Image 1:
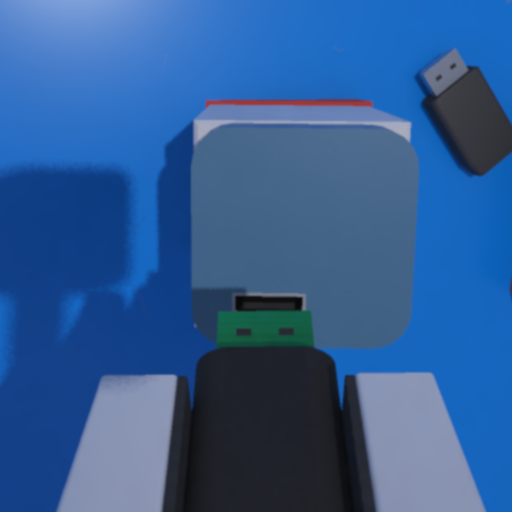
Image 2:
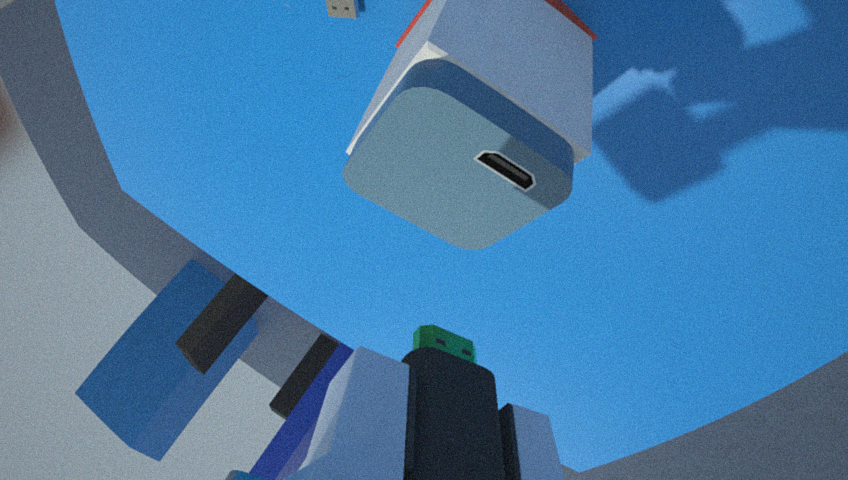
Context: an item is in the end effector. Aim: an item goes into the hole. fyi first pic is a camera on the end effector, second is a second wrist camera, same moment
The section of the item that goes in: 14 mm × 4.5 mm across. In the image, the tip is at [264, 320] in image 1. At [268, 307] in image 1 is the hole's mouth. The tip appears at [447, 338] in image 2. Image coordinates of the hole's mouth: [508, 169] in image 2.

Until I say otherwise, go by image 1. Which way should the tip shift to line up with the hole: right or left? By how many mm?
0.8 mm right
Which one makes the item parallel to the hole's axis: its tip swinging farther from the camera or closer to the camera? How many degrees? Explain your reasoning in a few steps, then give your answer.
Tip at [264, 320]
20 mm back along its center line: [267, 439]
If it were straight, that would be at [267, 383]
The difference has a component of 64.8 px farther from the camera
At about 7.39 px/mm, that's 64.8 / 7.39 = 8.8 mm
Its tail end leans asin(8.8 / 20) = 26° that way, so its tip points closer to the camera
Final answer: 26° farther
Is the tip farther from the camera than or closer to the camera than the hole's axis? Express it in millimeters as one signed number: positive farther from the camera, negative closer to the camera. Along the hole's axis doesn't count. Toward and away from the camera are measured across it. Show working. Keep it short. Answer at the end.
Image 1: tip at [264, 320], hole at [268, 307]
Image 2: tip at [447, 338], hole at [508, 169]
Let g be the gap along the axis, d the offset away from image 1's camera, and s the offset to the right in image 1
s ≈ -0.8 mm
In image 1 it looks 1.9 mm out along the axis: 0.36 g + 0.93 d + 0.01 s = 1.9
In image 2 it looks 36.7 mm out along the axis: 0.75 g - 0.59 d - 0.3 s = 36.7
Solving: g = 38.5 mm, d = -12.9 mm
Final answer: -12.9
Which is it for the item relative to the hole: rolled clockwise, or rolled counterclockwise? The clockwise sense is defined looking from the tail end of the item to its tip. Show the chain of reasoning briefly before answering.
Across its tip, its midline runs from [219, 320] to [310, 319]
Matched to the hole, that would run from [219, 319] to [310, 320]
So it's rolled about 2° counterclockwise
Final answer: counterclockwise
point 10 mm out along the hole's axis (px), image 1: [269, 325]
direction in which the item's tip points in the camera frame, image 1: [0.02, -0.58, 0.81]
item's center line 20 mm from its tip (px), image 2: [449, 417]
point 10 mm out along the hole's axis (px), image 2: [501, 203]
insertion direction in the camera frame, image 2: [0.25, -0.82, 0.51]
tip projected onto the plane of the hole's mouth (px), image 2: [482, 196]
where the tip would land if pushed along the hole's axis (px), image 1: [262, 249]
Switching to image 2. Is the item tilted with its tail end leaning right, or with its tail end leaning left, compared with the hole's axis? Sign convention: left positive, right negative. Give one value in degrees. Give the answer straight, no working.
-12
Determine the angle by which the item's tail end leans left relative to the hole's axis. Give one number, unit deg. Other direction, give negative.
-12
